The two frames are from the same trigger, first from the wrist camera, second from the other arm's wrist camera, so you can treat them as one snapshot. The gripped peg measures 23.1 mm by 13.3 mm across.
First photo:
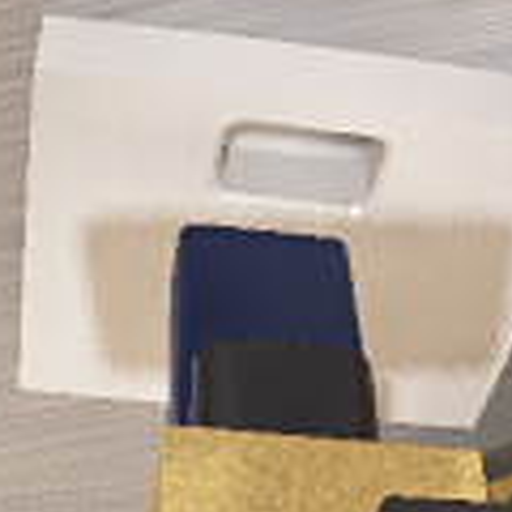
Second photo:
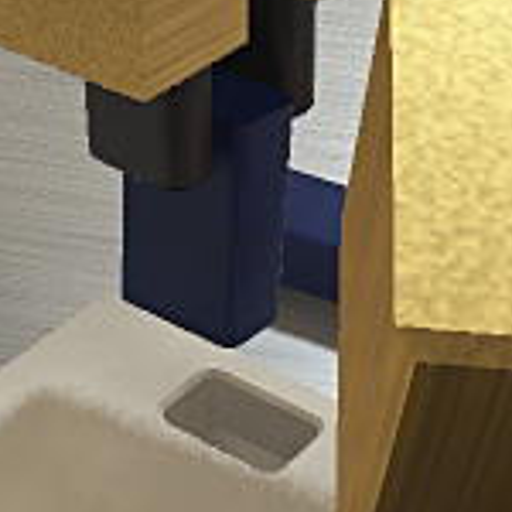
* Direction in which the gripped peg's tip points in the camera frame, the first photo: [-0.01, -0.65, 0.76]
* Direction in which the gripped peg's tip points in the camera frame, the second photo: [-0.09, 0.88, 0.47]
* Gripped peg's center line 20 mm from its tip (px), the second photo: (203, 193)
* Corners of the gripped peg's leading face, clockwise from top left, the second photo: (115, 296), (169, 264), (283, 316), (230, 352)
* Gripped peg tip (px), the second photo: (198, 306)
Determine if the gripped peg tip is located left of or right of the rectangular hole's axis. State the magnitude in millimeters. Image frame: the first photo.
Left, 6.9 mm
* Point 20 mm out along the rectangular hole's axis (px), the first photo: (308, 265)
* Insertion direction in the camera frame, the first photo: [0.00, -0.73, 0.69]
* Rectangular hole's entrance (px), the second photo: (239, 418)
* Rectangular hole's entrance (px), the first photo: (300, 169)
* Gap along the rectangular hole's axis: 20.5 mm
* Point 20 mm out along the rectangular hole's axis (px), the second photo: (238, 321)
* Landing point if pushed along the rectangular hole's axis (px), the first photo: (254, 170)
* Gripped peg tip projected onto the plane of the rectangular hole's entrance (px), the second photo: (202, 406)
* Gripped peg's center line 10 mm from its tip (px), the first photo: (261, 317)
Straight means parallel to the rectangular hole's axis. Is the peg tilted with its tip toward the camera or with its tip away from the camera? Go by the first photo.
It's tilted 6° with its tip away from the camera.
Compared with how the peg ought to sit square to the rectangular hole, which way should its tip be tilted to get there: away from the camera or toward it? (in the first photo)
Toward it
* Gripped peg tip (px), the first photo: (258, 268)
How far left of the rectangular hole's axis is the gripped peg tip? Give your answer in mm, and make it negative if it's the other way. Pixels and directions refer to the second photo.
+6.0
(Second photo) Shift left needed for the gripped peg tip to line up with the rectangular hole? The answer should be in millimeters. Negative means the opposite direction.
-6.0
